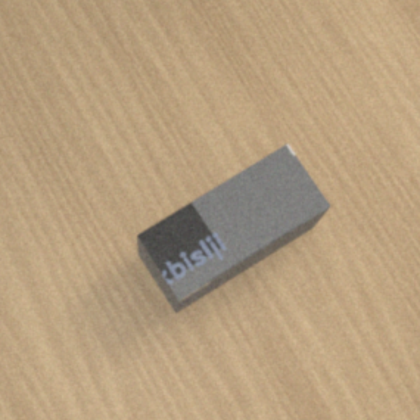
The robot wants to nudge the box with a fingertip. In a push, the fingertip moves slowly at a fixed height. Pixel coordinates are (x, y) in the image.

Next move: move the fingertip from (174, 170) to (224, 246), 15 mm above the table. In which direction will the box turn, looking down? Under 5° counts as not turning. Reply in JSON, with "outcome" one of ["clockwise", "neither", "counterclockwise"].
{"outcome": "counterclockwise"}

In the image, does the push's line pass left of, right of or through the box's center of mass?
Left of it

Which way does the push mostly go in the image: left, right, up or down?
down
